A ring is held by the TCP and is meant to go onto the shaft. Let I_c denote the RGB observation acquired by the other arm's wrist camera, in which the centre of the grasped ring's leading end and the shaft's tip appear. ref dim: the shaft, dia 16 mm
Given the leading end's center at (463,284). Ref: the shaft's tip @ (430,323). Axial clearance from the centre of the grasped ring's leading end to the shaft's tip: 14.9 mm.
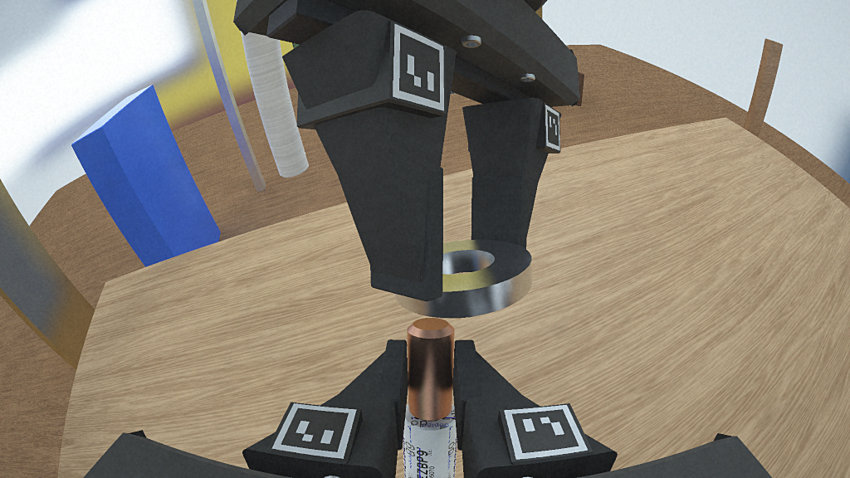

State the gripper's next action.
Tilt the ring's tail end 7° right and 9° away from the camera, pivoting on its leading end. Shift the ring 10.4 mm left and 4.4 mm away from the camera. Then slide it straight on.

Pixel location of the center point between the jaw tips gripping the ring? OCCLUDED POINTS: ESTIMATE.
(459,275)

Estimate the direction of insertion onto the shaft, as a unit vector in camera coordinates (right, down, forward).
[0.00, 0.99, 0.13]

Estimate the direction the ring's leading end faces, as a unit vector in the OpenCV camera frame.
[0.13, 0.95, 0.27]

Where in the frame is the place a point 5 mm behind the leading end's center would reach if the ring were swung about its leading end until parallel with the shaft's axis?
(463,269)

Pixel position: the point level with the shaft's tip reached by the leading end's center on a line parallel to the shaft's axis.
(462,328)
